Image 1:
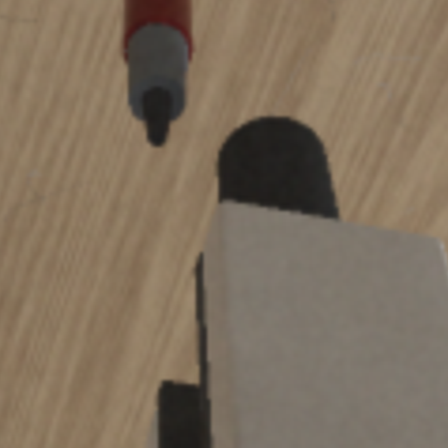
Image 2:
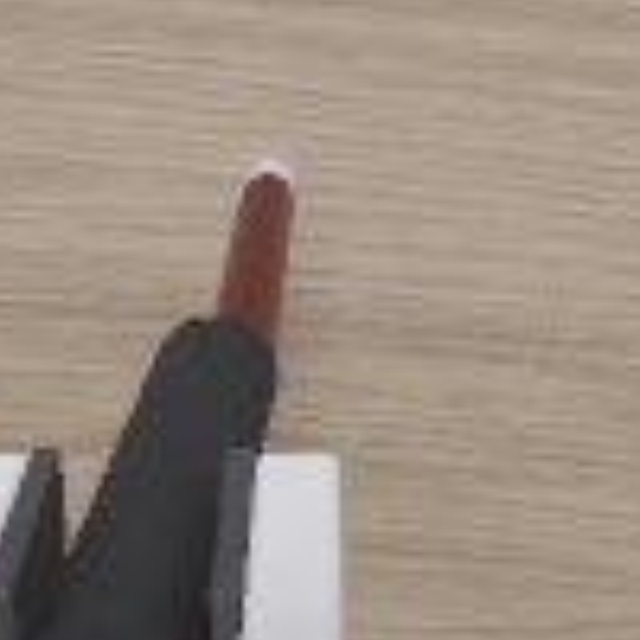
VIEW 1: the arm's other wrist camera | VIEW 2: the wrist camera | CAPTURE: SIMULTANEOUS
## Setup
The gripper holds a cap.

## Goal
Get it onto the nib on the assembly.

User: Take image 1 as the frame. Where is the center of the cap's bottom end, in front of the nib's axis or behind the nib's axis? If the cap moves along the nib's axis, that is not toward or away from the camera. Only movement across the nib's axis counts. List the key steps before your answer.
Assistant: Image 1: leading end at (272, 163), nib at (157, 138)
Image 2: leading end at (216, 372), nib at (218, 489)
Let g be the gap along the axis, d the offset away from image 1's camera, and s the offset to the right in image 1
s ≈ 12.3 mm
In image 1 it looks 2.8 mm out along the axis: 0.53 g + 0.84 d - 0.07 s = 2.8
In image 2 it looks -11.1 mm out along the axis: 0.45 g - 0.4 d - 0.8 s = -11.1
Solving: g = 0.7 mm, d = 3.9 mm
Answer: behind
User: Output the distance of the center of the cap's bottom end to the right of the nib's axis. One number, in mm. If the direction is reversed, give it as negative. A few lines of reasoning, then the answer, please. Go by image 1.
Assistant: Leading end at (272, 163), nib at (157, 138)
Gap along the axis ≈ 0.5 mm
Pushed straight on, it lands at (271, 160)
Its miss has a component of 112.6 px to the right
Scale that way ≈ 9.18 px/mm
Offset = 112.6 / 9.18 = 12.3 mm
Answer: 12.3
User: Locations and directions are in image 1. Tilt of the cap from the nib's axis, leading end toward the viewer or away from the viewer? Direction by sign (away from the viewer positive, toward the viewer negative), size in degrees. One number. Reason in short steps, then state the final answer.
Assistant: If it were straight, the cap would be seen about 34° from end-on
It's seen about 30° from end-on
Its rear end leans 34 - 30 = 4° toward the viewer, so its leading end points away from the viewer
Answer: 4
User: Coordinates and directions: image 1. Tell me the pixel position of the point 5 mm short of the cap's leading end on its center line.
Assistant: (275, 186)
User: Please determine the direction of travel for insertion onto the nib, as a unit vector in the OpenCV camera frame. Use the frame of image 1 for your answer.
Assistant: [-0.04, -0.54, 0.84]
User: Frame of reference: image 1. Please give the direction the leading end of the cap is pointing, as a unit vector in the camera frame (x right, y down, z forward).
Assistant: [-0.04, -0.48, 0.87]
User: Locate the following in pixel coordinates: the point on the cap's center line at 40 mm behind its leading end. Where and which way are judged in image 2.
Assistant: (143, 585)
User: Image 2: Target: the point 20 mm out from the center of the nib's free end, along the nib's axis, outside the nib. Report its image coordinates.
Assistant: (202, 589)
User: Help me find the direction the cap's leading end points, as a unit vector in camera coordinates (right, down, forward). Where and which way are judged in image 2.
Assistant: [0.08, -0.40, 0.91]
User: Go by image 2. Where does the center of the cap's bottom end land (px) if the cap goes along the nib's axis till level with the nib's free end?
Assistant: (217, 370)
